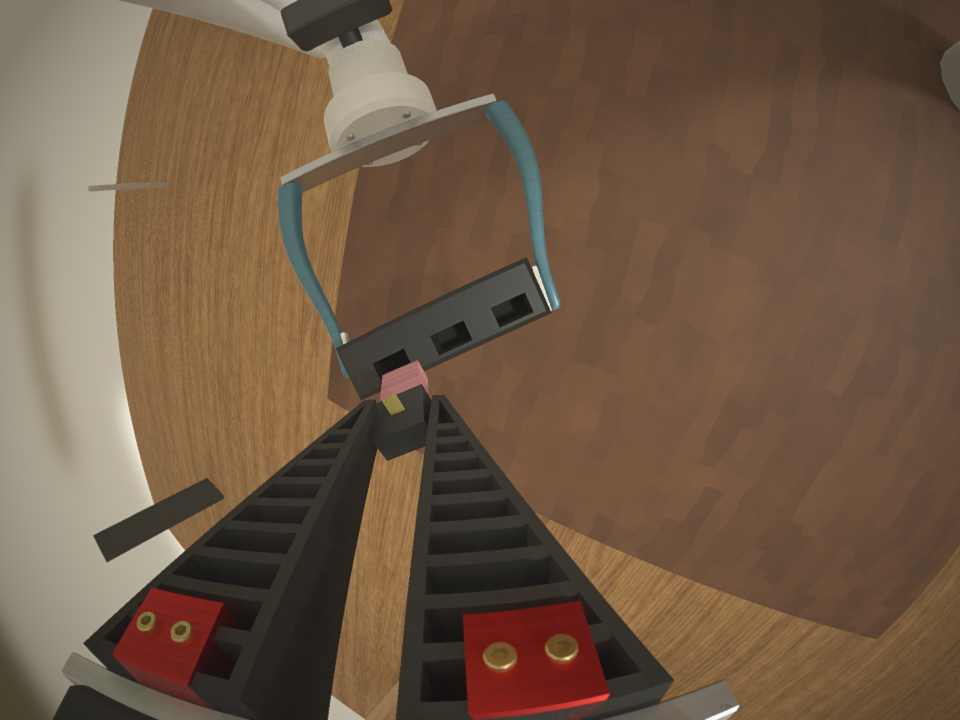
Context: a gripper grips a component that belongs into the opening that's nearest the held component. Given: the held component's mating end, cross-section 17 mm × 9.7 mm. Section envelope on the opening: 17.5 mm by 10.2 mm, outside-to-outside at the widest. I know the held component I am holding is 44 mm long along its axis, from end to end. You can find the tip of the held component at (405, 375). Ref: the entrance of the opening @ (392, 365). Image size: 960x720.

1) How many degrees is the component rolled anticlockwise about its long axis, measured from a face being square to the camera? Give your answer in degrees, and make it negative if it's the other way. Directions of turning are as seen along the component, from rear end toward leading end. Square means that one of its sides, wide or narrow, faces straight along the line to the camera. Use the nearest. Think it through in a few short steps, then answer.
Across its leading end, its midline runs from (388, 382) to (421, 368)
Square to the camera, that would run from (386, 375) to (423, 376)
So it's rolled about 28° anticlockwise
So: 28
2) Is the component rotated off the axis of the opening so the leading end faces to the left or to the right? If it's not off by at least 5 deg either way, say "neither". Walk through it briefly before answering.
Leading end at (405, 375)
30 mm back along its center line: (404, 417)
If it were straight, that would be at (389, 391)
The difference has a component of 13.1 px to the right
At about 2.63 px/mm, that's 13.1 / 2.63 = 5.0 mm
Its rear end leans asin(5.0 / 30) = 10° that way, so its leading end points to the left
So: Left
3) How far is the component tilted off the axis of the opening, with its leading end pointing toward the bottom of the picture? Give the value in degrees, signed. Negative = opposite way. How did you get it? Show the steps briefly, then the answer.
Leading end at (405, 375)
30 mm back along its center line: (404, 417)
If it were straight, that would be at (389, 391)
The difference has a component of 27.3 px toward the bottom of the picture
At about 2.63 px/mm, that's 27.3 / 2.63 = 10.4 mm
Its rear end leans asin(10.4 / 30) = 20° that way, so its leading end points toward the top of the picture
So: -20
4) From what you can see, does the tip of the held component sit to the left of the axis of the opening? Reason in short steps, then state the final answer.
Leading end at (405, 375), opening at (392, 365)
Gap along the axis ≈ 17.7 mm
Pushed straight in, it lands at (412, 368)
Its miss has a component of 19.7 px to the right
Scale that way ≈ 2.03 px/mm
Offset = 19.7 / 2.03 = 9.7 mm
So: No
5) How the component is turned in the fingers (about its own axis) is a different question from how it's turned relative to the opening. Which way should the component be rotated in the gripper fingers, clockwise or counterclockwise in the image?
Clockwise
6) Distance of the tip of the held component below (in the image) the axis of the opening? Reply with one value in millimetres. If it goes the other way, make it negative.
1.5
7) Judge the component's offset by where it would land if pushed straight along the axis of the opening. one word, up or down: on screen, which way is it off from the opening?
down
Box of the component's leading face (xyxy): [383, 360, 426, 390]
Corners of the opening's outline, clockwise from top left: (372, 363), (403, 348), (413, 367), (381, 382)
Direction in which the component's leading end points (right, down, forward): [-0.15, -0.48, 0.86]
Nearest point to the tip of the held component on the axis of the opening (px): (383, 372)
